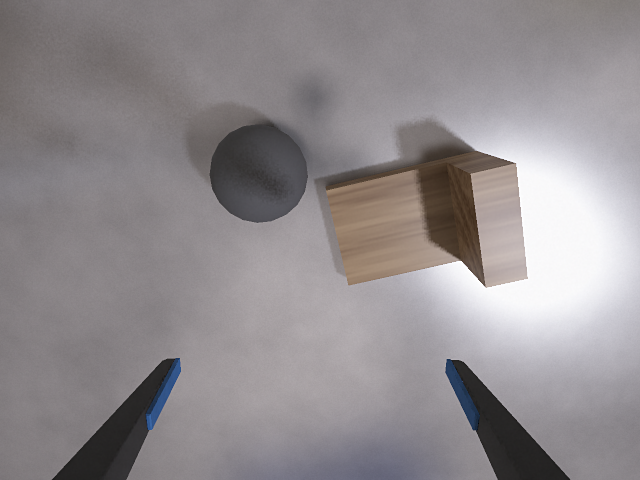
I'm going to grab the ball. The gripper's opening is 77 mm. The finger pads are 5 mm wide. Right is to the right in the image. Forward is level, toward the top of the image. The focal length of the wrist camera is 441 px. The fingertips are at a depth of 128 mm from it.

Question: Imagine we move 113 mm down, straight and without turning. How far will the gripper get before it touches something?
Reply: All the way

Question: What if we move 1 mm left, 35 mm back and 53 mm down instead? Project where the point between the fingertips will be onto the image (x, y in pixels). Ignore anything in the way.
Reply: (311, 364)

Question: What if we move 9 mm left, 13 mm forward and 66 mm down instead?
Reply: (292, 248)

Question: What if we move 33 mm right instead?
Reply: (426, 364)

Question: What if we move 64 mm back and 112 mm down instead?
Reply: (314, 350)

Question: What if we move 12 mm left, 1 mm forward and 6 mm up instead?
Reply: (271, 372)

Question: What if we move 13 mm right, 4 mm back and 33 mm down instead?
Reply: (350, 322)

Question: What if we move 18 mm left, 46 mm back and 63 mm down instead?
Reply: (276, 374)
